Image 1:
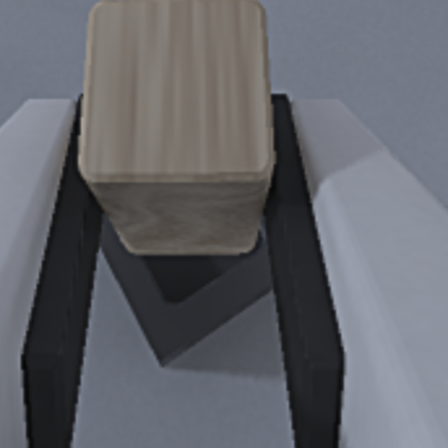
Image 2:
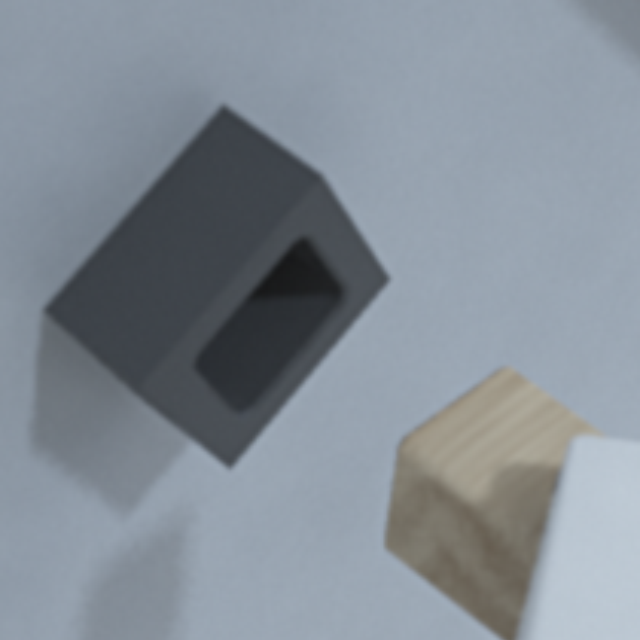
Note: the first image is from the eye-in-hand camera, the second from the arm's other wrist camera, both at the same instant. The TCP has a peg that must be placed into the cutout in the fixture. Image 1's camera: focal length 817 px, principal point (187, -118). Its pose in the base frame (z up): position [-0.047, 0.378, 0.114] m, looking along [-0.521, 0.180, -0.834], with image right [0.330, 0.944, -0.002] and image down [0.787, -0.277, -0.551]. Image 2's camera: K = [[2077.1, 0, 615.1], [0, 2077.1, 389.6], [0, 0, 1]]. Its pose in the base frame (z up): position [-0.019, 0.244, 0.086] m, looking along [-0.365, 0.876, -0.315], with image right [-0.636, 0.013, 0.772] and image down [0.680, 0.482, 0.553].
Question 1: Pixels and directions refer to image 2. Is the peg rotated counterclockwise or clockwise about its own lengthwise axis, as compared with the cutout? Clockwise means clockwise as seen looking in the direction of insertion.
clockwise
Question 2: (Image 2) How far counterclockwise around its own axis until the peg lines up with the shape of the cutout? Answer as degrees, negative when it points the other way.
31.3
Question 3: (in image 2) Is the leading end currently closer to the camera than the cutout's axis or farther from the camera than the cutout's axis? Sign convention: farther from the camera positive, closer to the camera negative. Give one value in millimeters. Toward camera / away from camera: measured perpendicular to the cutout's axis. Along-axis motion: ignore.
0
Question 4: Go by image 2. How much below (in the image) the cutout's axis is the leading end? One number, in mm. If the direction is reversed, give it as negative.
0
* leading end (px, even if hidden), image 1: (189, 184)
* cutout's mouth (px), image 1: (190, 222)
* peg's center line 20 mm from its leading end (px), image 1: (182, 129)
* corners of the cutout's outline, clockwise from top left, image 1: (114, 202), (207, 144), (268, 242), (170, 309)
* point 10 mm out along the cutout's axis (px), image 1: (190, 203)
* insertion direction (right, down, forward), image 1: [0.00, 0.55, 0.83]
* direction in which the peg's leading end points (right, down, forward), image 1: [0.03, 0.53, 0.84]
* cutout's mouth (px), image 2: (274, 329)
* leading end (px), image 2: (443, 455)
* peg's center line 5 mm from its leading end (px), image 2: (492, 491)
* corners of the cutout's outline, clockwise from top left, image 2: (304, 232), (350, 297), (246, 420), (191, 365)
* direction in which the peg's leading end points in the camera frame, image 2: [-0.77, -0.54, 0.35]
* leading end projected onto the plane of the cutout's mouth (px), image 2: (275, 328)
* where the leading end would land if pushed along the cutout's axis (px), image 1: (189, 221)
